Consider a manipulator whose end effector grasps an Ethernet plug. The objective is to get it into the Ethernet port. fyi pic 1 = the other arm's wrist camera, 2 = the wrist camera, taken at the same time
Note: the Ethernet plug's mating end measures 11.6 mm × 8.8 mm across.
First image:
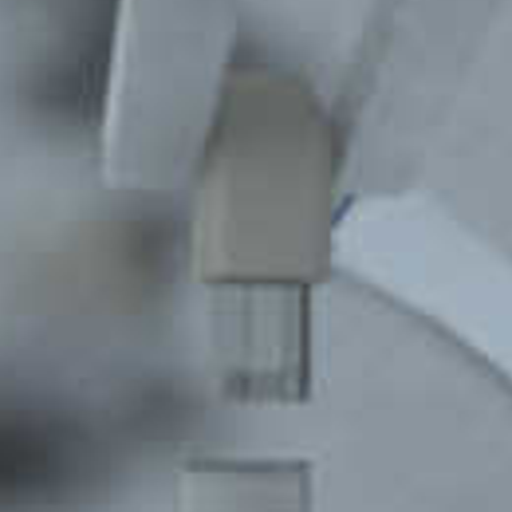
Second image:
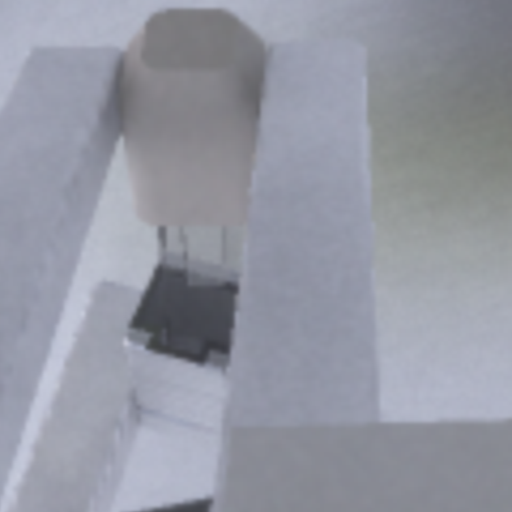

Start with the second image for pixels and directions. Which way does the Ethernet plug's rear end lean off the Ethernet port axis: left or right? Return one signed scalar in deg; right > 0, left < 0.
+1
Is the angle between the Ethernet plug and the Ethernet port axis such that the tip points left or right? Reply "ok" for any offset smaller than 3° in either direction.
ok
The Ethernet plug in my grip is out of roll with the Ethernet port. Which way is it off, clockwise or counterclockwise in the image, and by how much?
Counterclockwise, by 18°.
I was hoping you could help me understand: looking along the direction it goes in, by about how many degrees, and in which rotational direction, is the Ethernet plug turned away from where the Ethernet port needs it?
18° counterclockwise
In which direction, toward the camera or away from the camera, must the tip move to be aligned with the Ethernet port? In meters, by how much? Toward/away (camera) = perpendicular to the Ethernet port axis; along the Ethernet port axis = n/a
toward, 0.0036 m
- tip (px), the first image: (259, 400)
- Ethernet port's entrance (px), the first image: (248, 464)
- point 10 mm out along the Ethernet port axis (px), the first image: (248, 382)
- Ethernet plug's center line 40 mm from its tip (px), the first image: (264, 89)
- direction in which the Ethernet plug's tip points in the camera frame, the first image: [-0.01, 1.00, -0.05]
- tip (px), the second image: (209, 247)
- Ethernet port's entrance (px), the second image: (195, 308)
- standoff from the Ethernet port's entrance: 0.0077 m
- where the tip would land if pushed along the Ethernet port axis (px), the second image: (213, 280)
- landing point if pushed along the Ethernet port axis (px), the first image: (258, 461)
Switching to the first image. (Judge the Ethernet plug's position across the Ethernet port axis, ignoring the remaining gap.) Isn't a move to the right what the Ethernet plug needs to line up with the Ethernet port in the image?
No
